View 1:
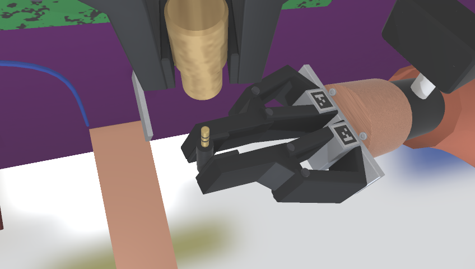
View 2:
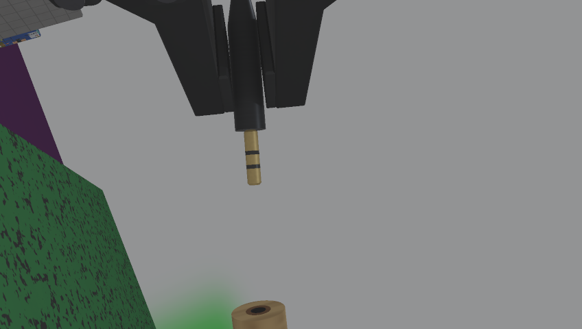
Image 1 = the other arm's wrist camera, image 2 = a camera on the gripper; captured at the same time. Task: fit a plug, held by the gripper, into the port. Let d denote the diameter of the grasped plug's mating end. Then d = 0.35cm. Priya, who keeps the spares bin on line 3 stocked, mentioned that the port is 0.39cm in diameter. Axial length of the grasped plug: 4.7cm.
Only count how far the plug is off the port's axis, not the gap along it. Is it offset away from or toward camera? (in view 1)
Toward

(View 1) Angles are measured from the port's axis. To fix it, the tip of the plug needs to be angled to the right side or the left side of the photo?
It needs to be angled to the left side.

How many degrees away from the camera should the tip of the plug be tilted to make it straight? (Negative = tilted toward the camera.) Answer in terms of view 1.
-3.2°
